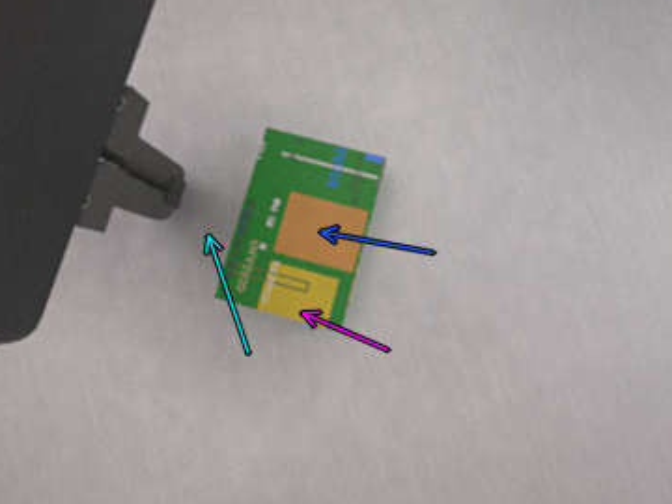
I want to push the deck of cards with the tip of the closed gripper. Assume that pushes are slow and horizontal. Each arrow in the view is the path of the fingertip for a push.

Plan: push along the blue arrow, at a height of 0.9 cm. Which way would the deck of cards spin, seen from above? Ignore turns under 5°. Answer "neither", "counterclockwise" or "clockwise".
neither
